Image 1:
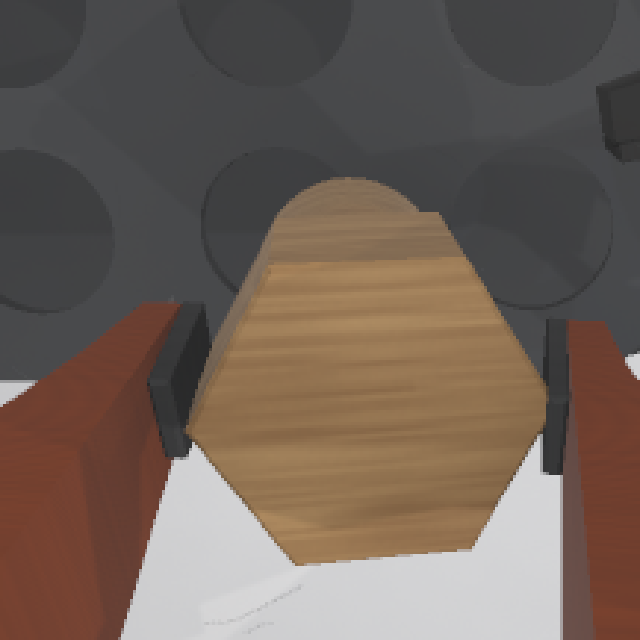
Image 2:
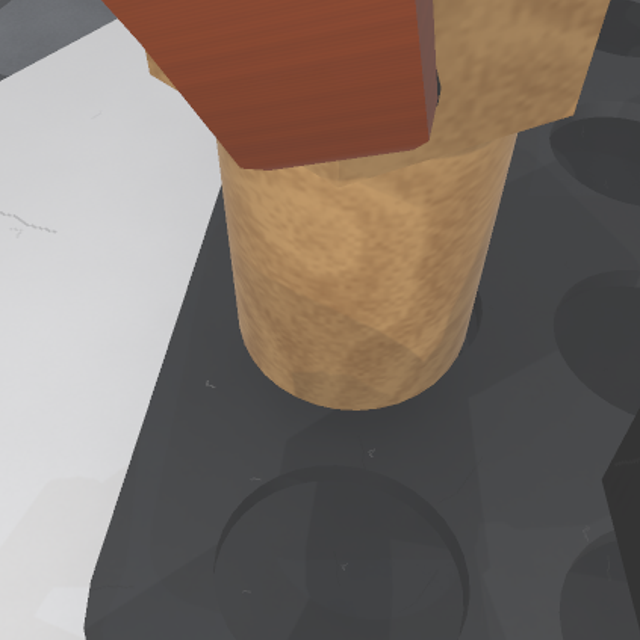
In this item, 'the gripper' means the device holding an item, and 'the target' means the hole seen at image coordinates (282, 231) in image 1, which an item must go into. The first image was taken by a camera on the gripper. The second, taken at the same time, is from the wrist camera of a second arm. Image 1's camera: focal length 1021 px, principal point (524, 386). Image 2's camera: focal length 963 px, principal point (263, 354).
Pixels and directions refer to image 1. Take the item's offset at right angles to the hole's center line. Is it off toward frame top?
No

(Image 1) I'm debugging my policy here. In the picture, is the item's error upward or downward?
Downward

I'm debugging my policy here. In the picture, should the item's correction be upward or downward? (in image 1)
Upward

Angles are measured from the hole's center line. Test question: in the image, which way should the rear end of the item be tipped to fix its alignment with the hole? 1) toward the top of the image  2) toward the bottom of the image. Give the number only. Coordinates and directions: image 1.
1

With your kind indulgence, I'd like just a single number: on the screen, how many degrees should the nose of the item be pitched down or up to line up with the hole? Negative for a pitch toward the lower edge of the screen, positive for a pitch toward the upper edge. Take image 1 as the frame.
-3.6°

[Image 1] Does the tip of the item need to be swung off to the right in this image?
Yes.

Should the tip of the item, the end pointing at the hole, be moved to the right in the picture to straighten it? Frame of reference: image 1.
Yes

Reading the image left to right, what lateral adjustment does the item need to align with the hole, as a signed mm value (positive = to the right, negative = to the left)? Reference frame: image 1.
-13 mm
